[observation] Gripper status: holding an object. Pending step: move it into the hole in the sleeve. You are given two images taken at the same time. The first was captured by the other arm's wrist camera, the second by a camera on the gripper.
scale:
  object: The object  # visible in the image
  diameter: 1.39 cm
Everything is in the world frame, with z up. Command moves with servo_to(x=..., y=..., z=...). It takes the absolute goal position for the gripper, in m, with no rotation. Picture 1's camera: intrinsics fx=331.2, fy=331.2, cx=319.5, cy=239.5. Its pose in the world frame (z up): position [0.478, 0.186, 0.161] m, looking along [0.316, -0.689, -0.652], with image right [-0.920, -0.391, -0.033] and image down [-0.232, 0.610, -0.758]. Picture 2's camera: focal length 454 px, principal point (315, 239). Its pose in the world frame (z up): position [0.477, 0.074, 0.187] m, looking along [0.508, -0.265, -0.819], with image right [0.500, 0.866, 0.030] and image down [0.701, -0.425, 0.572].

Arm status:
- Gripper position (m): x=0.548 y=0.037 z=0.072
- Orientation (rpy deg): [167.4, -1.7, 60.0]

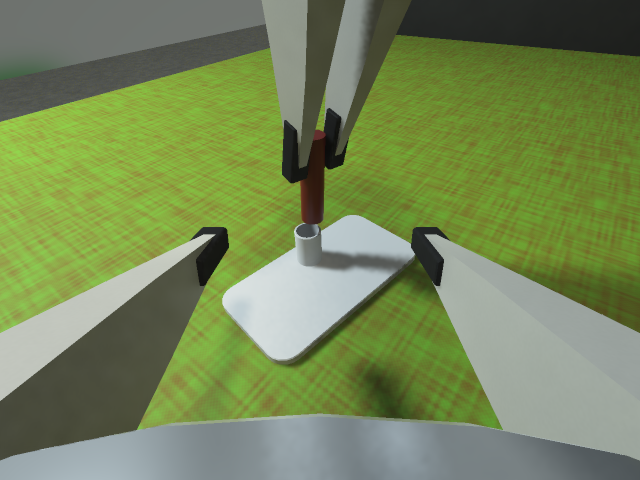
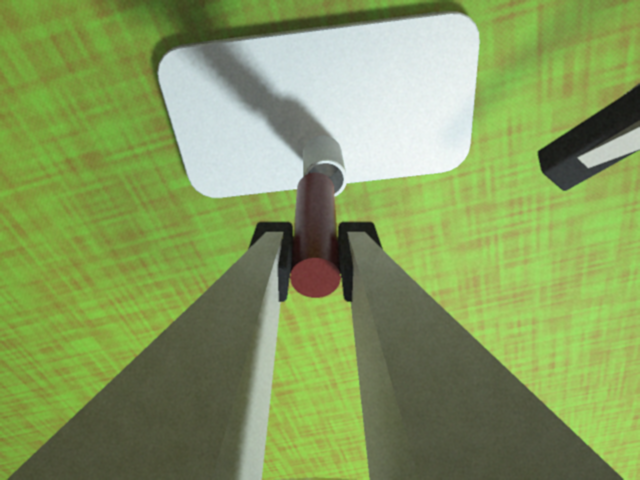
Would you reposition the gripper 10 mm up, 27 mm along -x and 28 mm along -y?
servo_to(x=0.521, y=0.009, z=0.082)
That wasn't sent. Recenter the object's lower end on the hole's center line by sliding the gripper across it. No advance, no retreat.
servo_to(x=0.550, y=0.040, z=0.072)
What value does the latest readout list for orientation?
[167.4, -1.7, 60.0]
